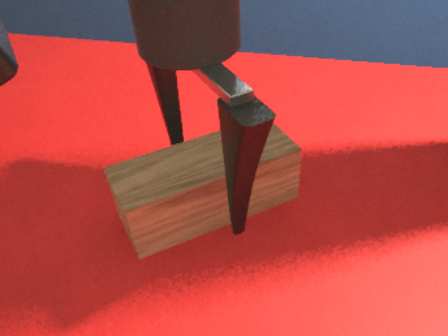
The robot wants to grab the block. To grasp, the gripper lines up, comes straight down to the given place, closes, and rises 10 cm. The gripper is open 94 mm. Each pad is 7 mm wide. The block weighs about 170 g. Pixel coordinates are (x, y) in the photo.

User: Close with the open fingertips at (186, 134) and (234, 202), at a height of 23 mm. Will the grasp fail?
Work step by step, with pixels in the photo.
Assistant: Way in: clear.
The fingers overlap it by 22 mm from their tips.
Width at the pads: 50 mm
Once gripped, the pads press on it about 5° from head-on.
Weight: about 170 g
Center of mass: (205, 183), 9 mm horizontally from the middle of where it's gripped
The pads can hold that.
Answer: No
